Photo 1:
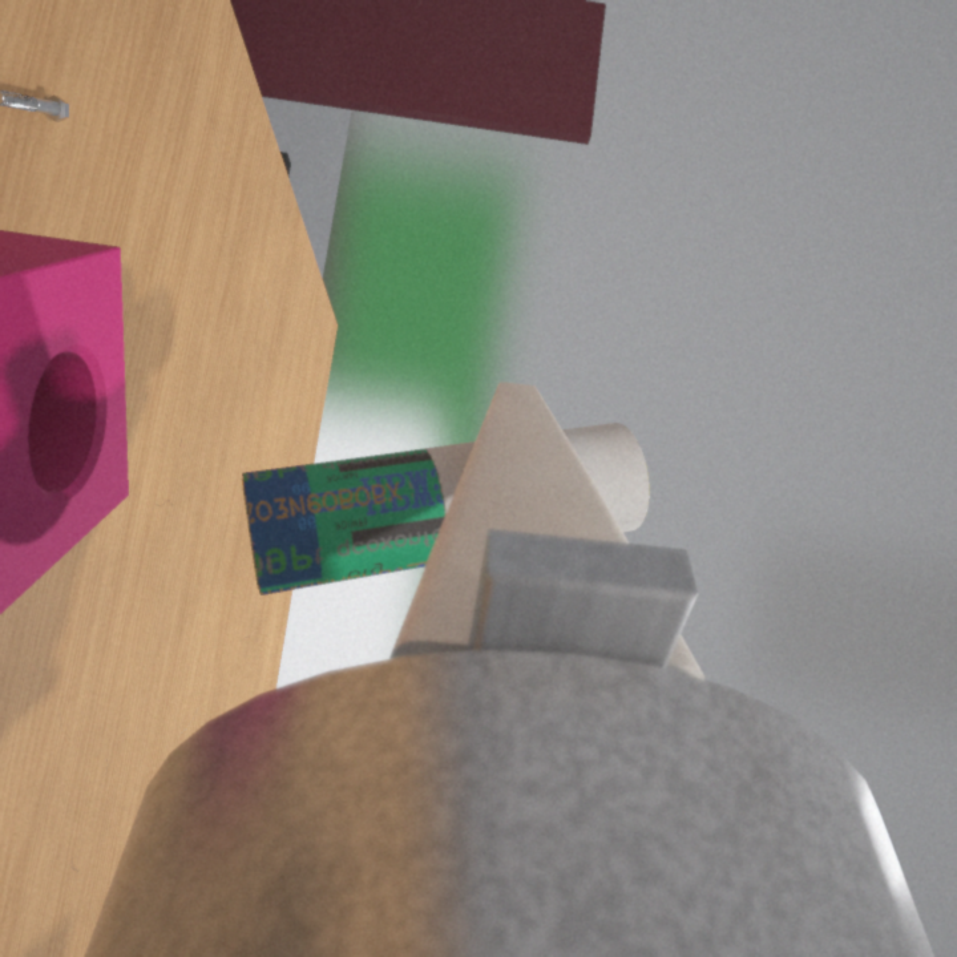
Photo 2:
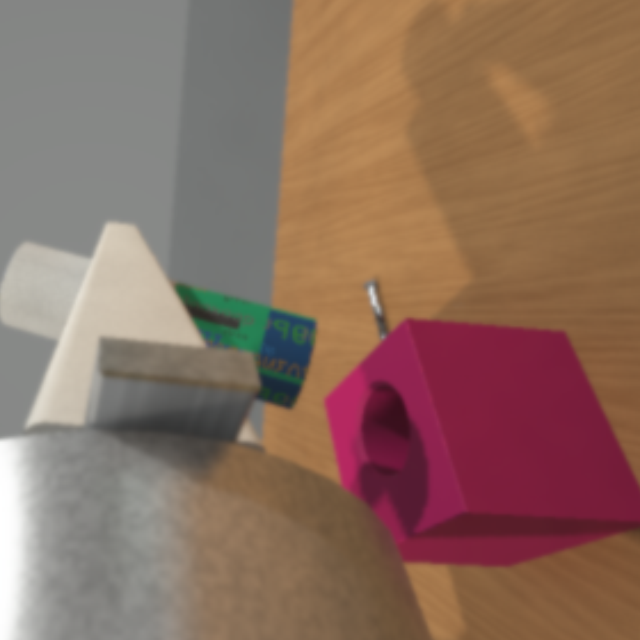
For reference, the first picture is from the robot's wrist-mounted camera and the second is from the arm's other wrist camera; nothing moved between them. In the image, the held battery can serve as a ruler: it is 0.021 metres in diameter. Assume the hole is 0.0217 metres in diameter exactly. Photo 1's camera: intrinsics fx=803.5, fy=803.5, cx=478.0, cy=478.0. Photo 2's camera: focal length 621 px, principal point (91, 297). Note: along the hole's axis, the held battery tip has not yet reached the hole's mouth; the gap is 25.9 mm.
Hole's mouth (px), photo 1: (71, 423)
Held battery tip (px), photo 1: (249, 534)
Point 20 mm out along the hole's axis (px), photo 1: (202, 441)
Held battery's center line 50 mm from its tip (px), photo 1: (526, 491)
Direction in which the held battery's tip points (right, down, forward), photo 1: [-0.95, 0.14, -0.27]
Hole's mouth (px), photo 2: (380, 429)
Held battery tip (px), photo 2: (304, 364)
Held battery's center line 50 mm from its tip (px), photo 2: (92, 304)
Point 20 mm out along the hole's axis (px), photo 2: (301, 424)
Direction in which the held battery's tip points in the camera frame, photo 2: [0.94, 0.26, -0.23]
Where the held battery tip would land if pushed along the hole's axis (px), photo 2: (414, 372)
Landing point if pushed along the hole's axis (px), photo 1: (95, 514)
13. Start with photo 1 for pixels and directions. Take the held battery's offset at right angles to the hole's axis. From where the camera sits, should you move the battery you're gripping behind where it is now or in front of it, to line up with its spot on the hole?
In front
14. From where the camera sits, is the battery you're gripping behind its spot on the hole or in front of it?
Behind
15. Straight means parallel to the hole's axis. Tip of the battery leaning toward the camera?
Yes
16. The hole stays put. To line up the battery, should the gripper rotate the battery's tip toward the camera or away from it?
Rotate the tip 14° away from the camera.
